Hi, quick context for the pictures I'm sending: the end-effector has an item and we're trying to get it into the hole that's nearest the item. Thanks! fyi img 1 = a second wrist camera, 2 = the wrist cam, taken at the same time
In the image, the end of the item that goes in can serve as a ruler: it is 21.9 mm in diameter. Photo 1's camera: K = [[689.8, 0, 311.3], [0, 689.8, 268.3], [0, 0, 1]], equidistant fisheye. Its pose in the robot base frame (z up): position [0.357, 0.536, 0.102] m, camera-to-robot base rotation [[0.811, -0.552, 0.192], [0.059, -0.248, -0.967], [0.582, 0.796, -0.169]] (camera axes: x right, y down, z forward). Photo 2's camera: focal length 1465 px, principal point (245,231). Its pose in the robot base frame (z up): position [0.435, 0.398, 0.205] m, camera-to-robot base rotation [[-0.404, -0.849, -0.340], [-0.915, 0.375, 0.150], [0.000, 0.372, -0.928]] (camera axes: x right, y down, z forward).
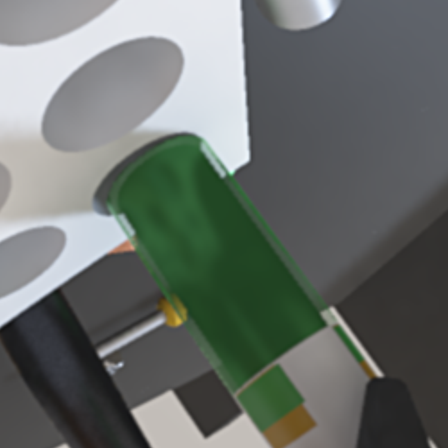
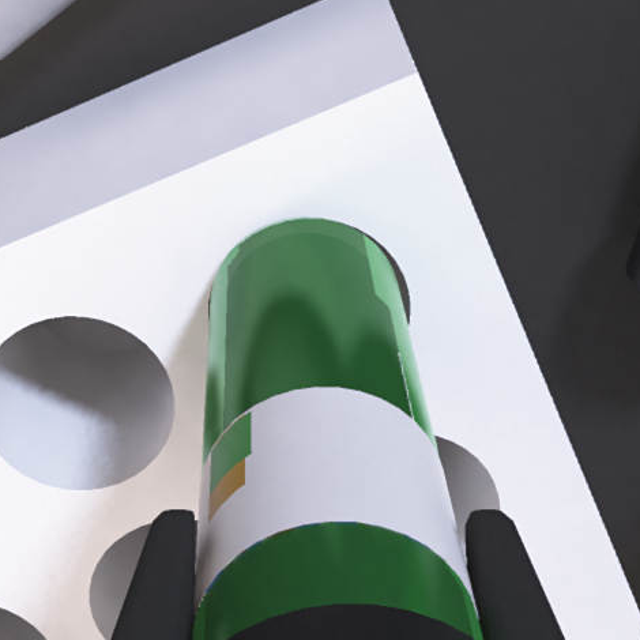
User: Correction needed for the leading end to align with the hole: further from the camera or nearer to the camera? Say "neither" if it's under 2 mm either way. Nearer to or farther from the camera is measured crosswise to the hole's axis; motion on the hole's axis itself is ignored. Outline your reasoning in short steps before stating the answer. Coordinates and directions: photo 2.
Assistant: Photo 2: leading end at (304,301), hole at (309,312)
Photo 1: leading end at (155,171), hole at (147,175)
Let g be the gap along the axis, d the offset away from photo 2's camera, and s the offset to the right in photo 2
s ≈ -0.4 mm
In photo 2 it looks -1.3 mm out along the axis: 0.42 g + 0.91 d = -1.3
In photo 1 it looks 0.2 mm out along the axis: 0.91 g - 0.15 d + 0.37 s = 0.2
Solving: g = 0.1 mm, d = -1.5 mm
Answer: neither
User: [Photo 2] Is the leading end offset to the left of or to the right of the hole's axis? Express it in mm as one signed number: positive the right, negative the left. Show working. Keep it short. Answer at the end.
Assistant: Leading end at (304,301), hole at (309,312)
Gap along the axis ≈ 0.2 mm
Pushed straight in, it lands at (304,300)
Its miss has a component of 3.6 px to the left
Scale that way ≈ 8.62 px/mm
Offset = 3.6 / 8.62 = 0.4 mm
Answer: -0.4
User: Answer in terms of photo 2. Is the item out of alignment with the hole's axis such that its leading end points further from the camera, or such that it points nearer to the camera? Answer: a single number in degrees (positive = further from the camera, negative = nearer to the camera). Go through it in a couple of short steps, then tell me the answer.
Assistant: If it were straight, the item would be seen about 25° from end-on
It's seen about 25° from end-on
Its tail end leans 25 - 25 = 0°
Answer: 0
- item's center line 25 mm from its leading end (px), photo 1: (230,281)
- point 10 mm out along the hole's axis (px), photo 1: (176,218)
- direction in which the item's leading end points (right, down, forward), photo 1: [-0.58, -0.80, 0.17]
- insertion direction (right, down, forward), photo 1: [-0.58, -0.80, 0.17]
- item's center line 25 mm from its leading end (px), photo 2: (314,405)
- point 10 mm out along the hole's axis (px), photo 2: (313,351)
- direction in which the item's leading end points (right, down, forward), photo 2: [0.00, -0.37, 0.93]
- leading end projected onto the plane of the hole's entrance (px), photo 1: (155,171)
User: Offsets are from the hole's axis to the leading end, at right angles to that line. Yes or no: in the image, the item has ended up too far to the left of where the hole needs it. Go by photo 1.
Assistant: No
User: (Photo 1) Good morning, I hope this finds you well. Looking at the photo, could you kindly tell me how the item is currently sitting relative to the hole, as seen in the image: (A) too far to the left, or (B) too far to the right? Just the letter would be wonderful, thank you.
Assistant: B
